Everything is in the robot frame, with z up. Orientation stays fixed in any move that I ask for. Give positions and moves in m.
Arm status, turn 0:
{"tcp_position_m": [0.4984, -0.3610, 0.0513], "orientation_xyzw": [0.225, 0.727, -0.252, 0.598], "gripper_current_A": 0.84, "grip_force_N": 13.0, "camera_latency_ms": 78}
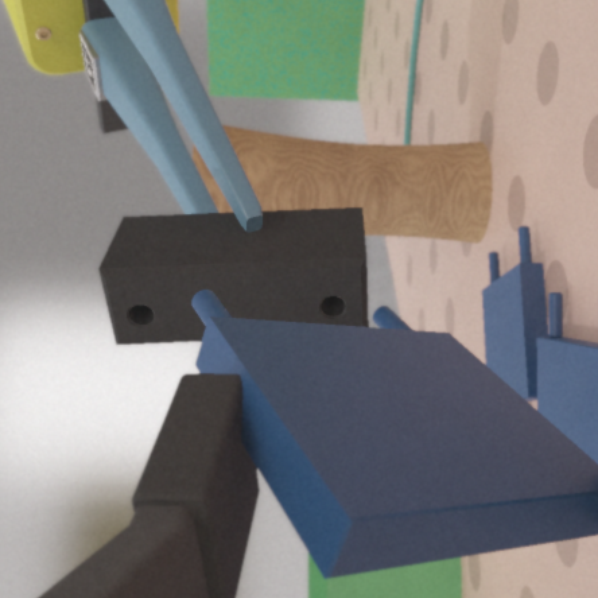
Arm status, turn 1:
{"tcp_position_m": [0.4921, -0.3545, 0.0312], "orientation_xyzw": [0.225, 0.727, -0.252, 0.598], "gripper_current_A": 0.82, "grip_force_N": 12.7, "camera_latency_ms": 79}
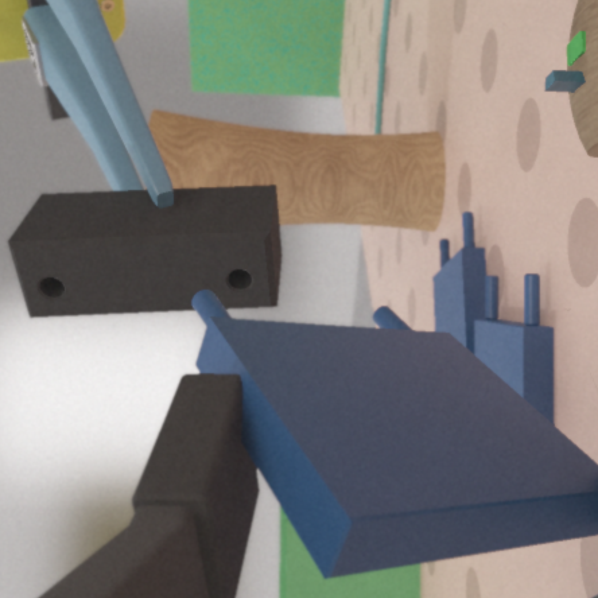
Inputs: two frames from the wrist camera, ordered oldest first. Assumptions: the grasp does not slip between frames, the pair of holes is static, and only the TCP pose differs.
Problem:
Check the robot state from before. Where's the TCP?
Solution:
[0.4921, -0.3545, 0.0312]
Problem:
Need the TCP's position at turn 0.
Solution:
[0.4984, -0.3610, 0.0513]
